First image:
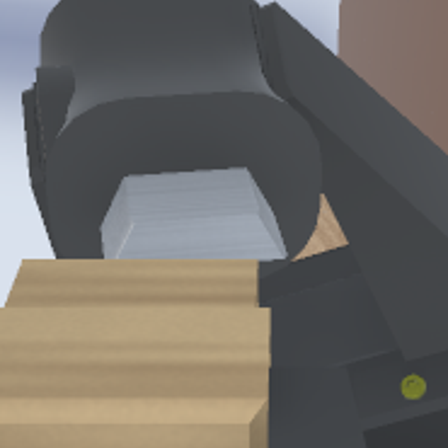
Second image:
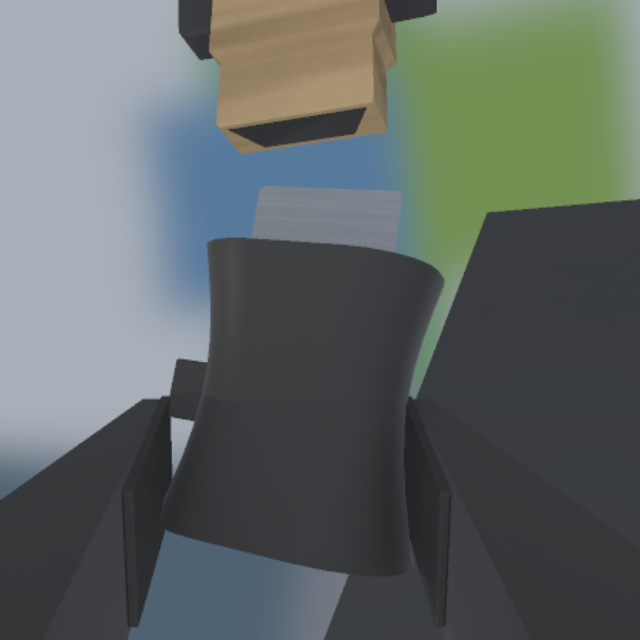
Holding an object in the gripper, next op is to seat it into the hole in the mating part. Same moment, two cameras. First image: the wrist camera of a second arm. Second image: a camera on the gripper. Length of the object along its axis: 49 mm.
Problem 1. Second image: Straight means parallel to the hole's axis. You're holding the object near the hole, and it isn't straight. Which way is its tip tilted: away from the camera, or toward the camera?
toward
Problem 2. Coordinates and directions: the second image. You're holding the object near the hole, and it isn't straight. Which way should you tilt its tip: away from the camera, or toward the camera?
away
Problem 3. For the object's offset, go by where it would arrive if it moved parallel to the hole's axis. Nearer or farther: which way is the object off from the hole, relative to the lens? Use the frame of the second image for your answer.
Nearer
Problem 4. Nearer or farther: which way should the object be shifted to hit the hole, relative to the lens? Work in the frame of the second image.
Farther
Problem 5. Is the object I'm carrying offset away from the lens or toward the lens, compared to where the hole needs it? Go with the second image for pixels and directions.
It's offset toward the lens.
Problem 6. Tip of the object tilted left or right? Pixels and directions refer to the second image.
Right
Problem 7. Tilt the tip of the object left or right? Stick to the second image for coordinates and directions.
Left
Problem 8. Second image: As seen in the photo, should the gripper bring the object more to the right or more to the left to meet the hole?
It should bring it more to the left.
